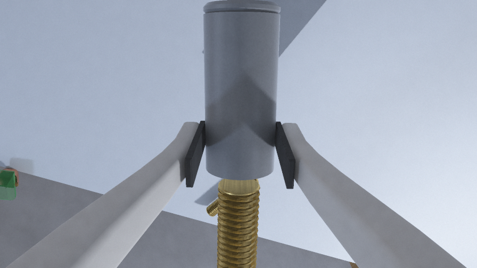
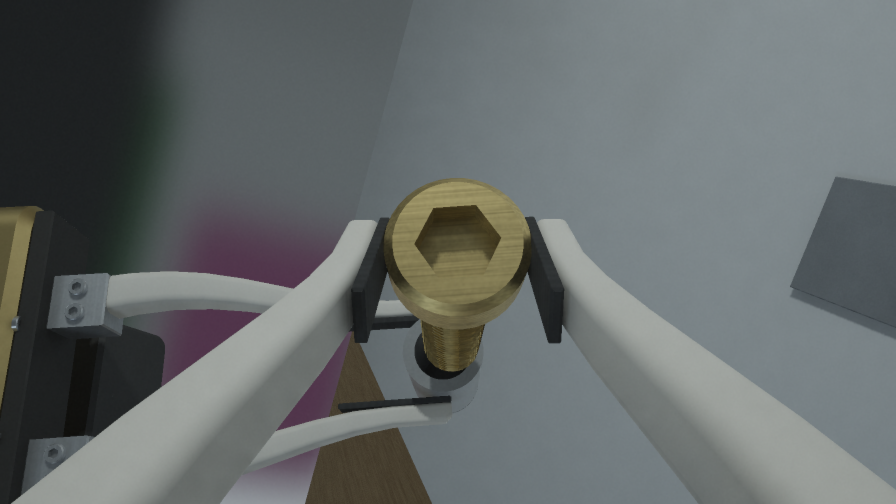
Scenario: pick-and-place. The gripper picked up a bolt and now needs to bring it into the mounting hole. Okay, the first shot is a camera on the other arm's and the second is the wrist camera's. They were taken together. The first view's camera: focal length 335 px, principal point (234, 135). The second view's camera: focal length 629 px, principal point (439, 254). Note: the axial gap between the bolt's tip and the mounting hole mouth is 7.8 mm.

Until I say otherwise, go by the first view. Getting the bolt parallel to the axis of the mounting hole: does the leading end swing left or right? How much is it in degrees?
Left, 1 degree
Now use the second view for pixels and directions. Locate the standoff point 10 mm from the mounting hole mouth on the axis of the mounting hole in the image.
(442, 343)
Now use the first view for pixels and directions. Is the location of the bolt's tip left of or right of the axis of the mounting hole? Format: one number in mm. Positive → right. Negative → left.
-0.2
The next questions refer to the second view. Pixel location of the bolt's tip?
(451, 344)
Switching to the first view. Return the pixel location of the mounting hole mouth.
(239, 166)
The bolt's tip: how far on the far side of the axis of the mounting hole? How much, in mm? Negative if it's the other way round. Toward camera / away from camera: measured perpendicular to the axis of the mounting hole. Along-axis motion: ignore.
2.6
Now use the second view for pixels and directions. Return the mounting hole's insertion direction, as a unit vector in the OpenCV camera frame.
[0.03, 0.36, 0.93]
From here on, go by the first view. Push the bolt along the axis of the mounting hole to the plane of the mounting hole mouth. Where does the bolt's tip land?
(239, 164)
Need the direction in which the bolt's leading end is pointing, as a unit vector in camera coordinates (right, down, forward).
[0.02, -0.96, -0.29]
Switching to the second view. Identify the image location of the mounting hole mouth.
(443, 350)
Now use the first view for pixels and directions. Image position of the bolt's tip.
(239, 184)
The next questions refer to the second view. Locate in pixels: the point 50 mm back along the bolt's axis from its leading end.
(454, 295)
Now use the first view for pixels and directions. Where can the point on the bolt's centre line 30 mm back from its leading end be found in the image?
(236, 253)
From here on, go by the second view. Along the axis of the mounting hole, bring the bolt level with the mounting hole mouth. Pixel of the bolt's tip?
(451, 350)
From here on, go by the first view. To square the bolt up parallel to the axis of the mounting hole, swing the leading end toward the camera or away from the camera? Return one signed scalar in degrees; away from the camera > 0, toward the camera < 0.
1
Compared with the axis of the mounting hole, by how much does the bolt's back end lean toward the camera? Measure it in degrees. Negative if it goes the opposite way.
-1
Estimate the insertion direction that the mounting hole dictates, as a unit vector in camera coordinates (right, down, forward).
[0.01, -0.96, -0.27]
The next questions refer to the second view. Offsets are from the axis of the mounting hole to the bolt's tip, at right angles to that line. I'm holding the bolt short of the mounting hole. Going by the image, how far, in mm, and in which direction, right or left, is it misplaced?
2.6 mm, right
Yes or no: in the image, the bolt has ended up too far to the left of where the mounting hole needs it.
No
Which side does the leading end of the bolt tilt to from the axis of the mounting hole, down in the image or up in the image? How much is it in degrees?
Up, 1 degree
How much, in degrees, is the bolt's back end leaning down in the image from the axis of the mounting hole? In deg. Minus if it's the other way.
1
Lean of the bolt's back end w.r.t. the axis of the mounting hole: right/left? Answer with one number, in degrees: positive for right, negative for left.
1
